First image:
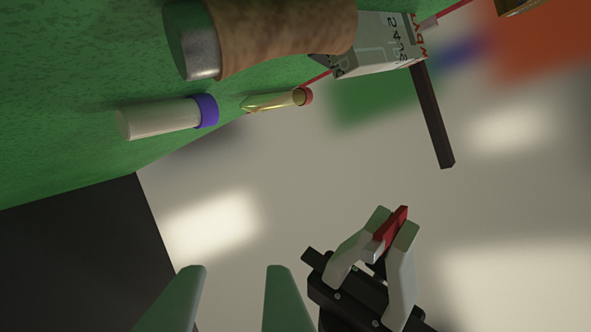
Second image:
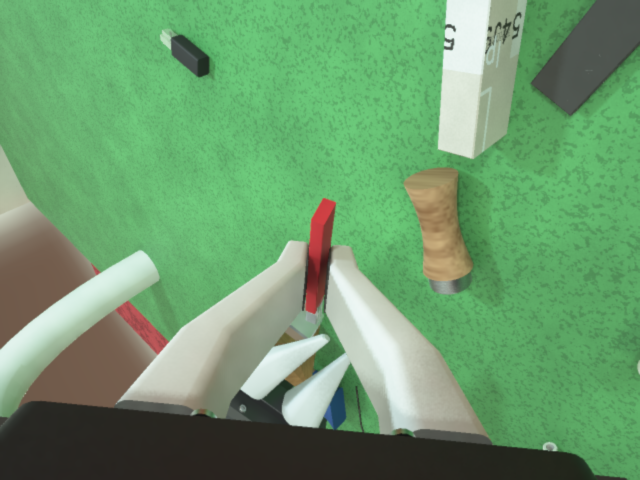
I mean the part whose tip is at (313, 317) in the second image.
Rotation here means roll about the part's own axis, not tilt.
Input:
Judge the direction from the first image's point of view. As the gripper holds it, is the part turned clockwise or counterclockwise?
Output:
Counterclockwise
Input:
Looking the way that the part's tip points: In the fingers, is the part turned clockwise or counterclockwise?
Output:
Clockwise
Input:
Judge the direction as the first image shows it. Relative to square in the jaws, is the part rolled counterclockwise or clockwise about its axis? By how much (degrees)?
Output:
Counterclockwise, 19°
